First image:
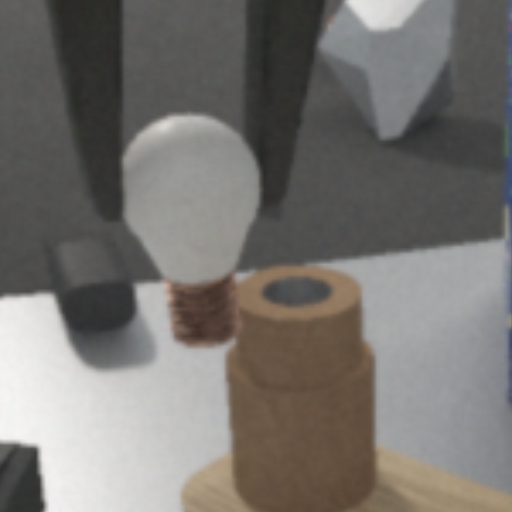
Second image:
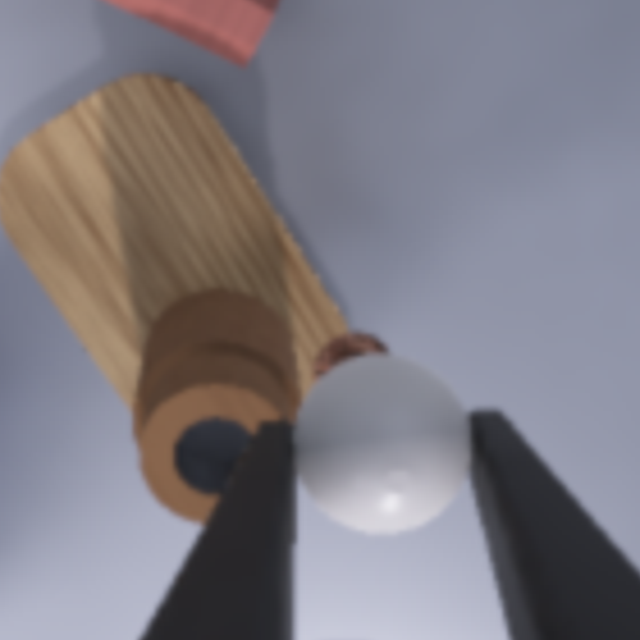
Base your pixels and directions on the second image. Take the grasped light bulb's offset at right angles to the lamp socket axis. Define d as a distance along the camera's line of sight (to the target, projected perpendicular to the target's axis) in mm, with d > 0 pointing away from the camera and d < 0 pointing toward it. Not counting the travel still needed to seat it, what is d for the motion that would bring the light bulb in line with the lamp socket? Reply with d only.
12.6
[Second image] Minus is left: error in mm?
20.8 mm
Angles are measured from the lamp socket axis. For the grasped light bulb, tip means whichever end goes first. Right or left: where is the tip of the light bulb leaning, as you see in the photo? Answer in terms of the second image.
left
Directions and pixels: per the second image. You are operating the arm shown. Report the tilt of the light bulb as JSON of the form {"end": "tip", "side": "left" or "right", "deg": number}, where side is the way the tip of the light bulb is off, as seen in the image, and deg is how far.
{"end": "tip", "side": "left", "deg": 3}
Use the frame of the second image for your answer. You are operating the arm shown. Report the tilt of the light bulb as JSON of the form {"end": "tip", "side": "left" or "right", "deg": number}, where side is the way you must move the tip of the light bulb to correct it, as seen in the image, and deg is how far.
{"end": "tip", "side": "right", "deg": 3}
